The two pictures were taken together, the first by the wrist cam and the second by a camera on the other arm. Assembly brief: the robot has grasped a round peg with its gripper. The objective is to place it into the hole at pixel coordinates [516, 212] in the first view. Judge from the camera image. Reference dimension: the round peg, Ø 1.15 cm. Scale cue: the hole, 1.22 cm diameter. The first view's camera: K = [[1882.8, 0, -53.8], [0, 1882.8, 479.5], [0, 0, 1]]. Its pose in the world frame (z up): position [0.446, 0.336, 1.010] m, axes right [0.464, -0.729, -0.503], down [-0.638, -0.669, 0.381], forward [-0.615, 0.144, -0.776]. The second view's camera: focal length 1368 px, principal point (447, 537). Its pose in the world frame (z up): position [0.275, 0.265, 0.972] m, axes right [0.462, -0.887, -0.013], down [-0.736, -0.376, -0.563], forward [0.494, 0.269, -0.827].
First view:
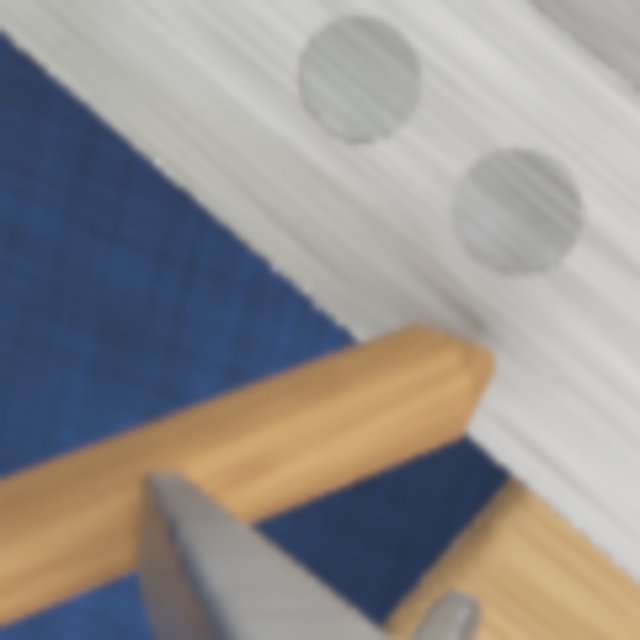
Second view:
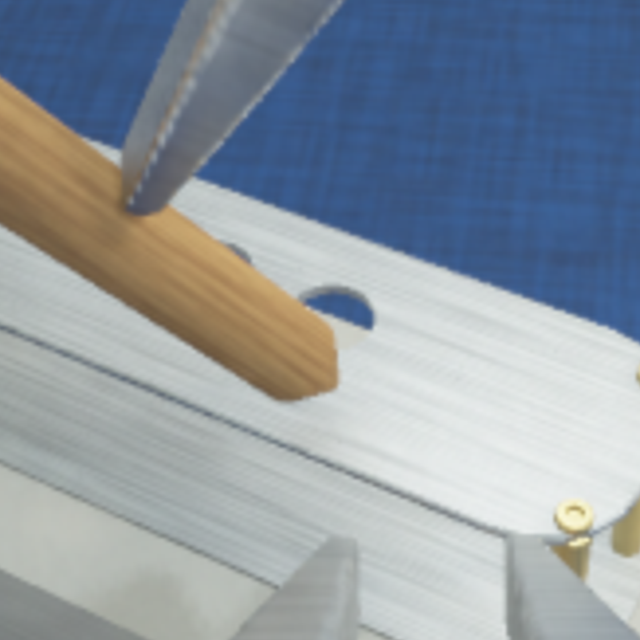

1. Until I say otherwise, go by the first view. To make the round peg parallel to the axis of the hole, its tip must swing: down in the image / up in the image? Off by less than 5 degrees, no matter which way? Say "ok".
Down
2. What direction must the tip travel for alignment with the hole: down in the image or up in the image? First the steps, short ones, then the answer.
Tip at (487, 360), hole at (516, 212)
Gap along the axis ≈ 2.9 mm
Pushed straight in, it lands at (495, 350)
Its miss has a component of 139.1 px down in the image
Scale that way ≈ 10.1 px/mm
Offset = 139.1 / 10.1 = 13.8 mm
Final answer: Up
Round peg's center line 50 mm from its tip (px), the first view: (33, 538)
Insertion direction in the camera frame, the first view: [0.50, -0.38, 0.78]
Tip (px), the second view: (331, 382)
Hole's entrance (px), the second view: (329, 317)
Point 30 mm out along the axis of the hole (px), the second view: (308, 136)
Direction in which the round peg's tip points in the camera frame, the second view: [0.52, 0.32, 0.79]
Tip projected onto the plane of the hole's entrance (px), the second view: (332, 397)
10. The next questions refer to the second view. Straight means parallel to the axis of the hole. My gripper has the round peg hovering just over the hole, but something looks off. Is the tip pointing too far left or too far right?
Too far right.
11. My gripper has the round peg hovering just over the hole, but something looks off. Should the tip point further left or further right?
Further left.
